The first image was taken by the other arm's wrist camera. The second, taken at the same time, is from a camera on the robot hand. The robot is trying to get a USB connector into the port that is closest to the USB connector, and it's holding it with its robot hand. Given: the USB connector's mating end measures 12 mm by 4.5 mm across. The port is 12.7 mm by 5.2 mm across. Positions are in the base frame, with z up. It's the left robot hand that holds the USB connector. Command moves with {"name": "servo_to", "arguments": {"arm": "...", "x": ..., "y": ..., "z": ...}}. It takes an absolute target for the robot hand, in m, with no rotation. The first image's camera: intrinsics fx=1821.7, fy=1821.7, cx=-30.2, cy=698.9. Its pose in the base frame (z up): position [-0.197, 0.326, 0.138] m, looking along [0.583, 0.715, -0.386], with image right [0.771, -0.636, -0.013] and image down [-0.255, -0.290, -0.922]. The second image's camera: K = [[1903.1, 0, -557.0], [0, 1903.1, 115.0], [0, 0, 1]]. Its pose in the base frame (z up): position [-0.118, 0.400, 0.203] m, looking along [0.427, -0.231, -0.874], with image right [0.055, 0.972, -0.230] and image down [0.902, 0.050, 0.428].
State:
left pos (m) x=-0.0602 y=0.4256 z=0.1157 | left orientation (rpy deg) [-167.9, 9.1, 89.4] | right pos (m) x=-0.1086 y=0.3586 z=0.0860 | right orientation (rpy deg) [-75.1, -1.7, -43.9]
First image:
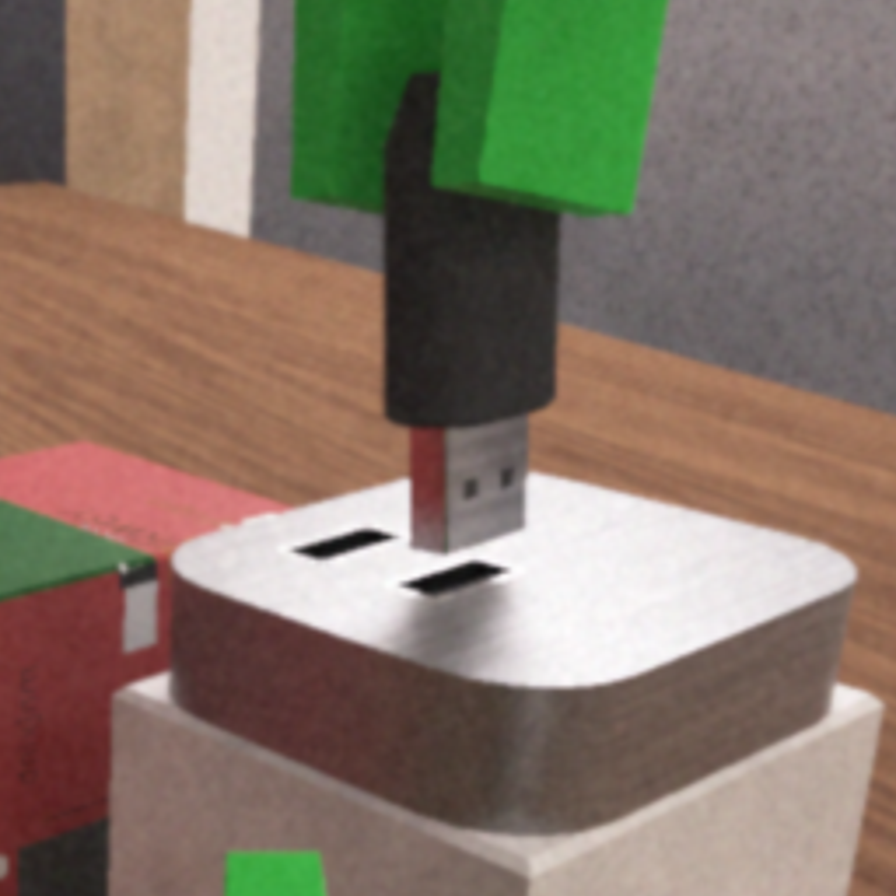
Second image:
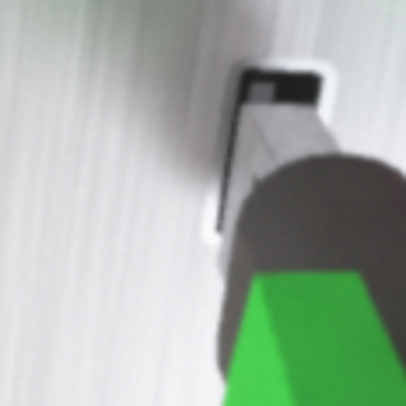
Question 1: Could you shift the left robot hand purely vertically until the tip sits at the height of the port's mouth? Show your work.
Now at x=-0.0602 y=0.4256 z=0.1157
Move by x=0.0000 y=0.0000 z=-0.0038
x: -0.0602 + 0.0000 = -0.0602
y: 0.4256 + 0.0000 = 0.4256
z: 0.1157 - 0.0038 = 0.1119
Answer: {"name": "servo_to", "arguments": {"arm": "left", "x": -0.0602, "y": 0.4256, "z": 0.1119}}
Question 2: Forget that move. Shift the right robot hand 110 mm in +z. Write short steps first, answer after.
Now at x=-0.1086 y=0.3586 z=0.0860
Move by x=0.0000 y=0.0000 z=0.1100
x: -0.1086 + 0.0000 = -0.1086
y: 0.3586 + 0.0000 = 0.3586
z: 0.0860 + 0.1100 = 0.1960
Answer: {"name": "servo_to", "arguments": {"arm": "right", "x": -0.1086, "y": 0.3586, "z": 0.1960}}
